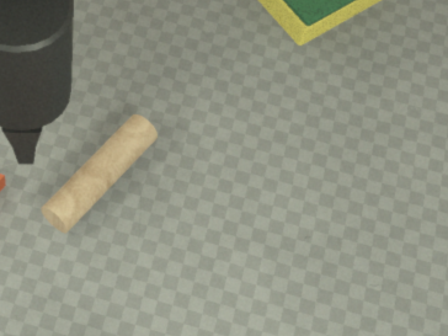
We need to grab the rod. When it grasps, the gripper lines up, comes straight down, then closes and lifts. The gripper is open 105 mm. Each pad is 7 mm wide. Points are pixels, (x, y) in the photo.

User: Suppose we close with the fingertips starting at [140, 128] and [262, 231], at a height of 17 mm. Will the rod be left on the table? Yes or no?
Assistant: Yes
